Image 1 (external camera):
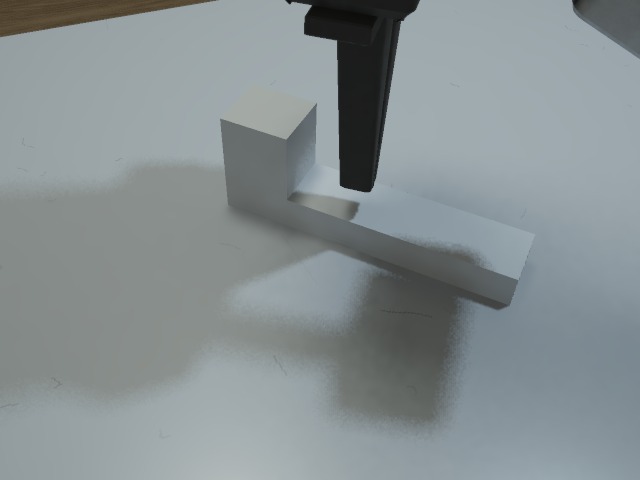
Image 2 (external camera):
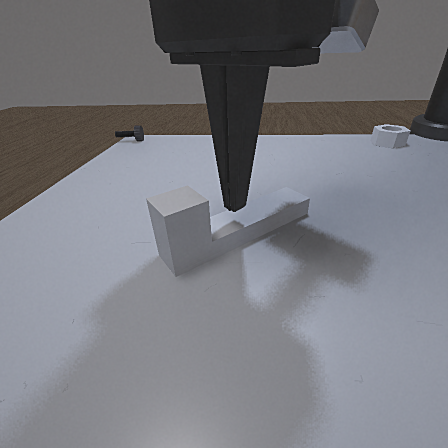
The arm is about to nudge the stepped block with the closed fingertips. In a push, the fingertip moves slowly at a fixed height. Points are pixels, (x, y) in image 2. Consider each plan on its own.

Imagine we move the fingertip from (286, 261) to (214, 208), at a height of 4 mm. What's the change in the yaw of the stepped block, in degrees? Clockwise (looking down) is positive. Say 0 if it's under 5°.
-55

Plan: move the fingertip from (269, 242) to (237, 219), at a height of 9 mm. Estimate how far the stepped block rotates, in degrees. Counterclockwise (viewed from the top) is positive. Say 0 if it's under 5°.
27

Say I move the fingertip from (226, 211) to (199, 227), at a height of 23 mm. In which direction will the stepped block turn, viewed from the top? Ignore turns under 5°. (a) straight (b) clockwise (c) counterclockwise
a

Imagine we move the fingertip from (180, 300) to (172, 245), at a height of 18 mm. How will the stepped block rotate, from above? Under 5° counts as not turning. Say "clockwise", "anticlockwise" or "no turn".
clockwise

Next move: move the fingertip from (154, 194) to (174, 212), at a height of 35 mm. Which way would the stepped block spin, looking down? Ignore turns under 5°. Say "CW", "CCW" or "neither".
CCW

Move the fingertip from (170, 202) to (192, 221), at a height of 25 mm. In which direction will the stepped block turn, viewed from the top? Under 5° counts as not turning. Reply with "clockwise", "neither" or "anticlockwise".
anticlockwise

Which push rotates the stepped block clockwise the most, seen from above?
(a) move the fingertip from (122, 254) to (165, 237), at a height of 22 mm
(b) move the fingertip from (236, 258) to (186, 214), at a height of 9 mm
(b)
